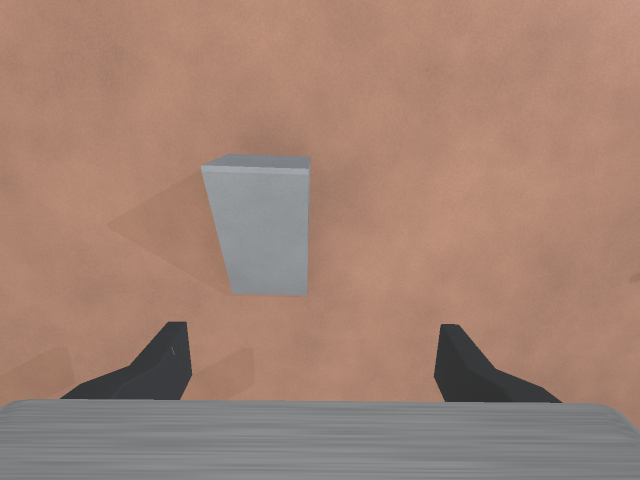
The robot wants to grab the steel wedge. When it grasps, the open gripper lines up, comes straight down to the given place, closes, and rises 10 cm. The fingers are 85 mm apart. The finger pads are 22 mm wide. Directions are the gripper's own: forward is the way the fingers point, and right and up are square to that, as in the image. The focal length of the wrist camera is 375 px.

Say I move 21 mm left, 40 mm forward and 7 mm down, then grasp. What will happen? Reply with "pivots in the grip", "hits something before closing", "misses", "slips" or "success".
misses

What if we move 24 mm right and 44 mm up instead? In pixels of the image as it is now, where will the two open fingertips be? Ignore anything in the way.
(255, 226) and (530, 230)

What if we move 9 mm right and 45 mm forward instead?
(240, 291) and (426, 293)

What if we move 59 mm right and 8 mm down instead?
(361, 369) and (601, 371)

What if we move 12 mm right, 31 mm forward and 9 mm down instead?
(243, 323) and (440, 325)
